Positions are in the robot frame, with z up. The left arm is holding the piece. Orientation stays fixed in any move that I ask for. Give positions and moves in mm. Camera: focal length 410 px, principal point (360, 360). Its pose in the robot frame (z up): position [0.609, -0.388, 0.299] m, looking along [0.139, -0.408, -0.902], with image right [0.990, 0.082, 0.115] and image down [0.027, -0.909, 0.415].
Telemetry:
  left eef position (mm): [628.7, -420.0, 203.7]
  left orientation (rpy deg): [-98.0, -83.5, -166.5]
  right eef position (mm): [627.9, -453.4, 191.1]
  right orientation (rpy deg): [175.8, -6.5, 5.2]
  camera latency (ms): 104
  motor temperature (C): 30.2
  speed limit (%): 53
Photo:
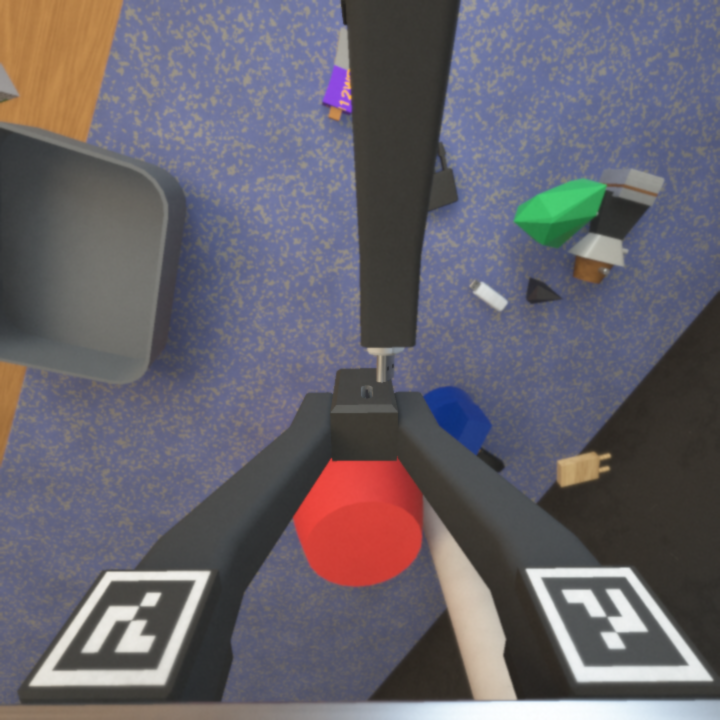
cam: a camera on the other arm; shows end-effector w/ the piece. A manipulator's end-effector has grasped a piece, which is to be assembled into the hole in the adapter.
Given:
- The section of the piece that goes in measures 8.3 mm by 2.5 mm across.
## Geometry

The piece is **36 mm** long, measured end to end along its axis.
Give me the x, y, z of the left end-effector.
[628.7, -420.0, 203.7]
